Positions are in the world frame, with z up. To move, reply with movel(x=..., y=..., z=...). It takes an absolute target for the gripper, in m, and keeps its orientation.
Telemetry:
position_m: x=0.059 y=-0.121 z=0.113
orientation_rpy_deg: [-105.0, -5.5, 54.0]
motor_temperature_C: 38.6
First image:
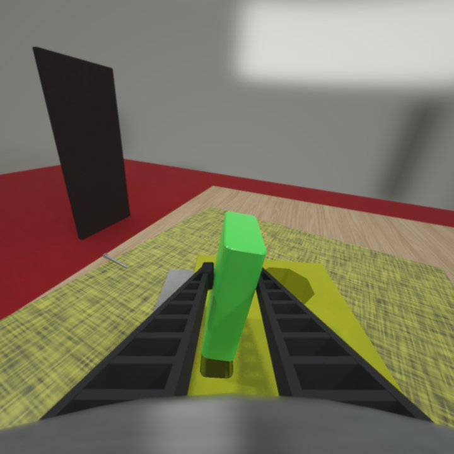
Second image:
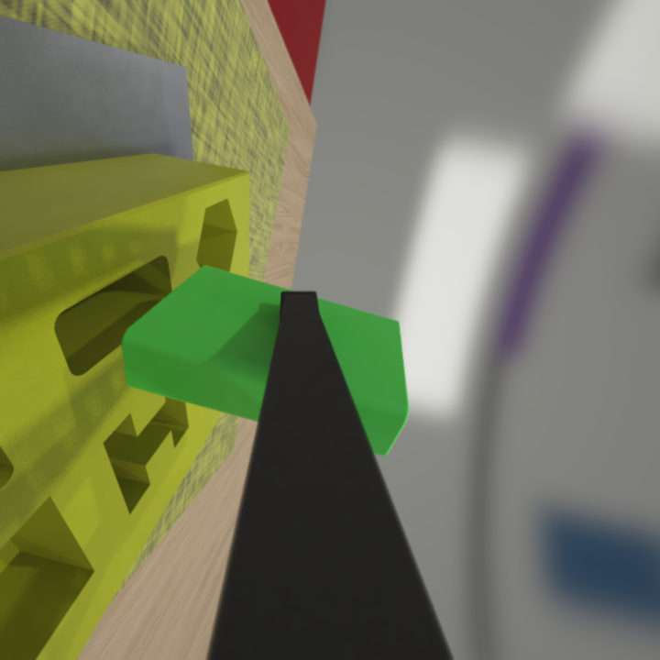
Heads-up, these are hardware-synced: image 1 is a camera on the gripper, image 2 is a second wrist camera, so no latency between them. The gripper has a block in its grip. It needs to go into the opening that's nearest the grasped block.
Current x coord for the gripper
0.059 m

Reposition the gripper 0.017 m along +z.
movel(x=0.059, y=-0.121, z=0.130)

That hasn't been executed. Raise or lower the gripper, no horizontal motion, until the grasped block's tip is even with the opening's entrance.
movel(x=0.059, y=-0.121, z=0.098)
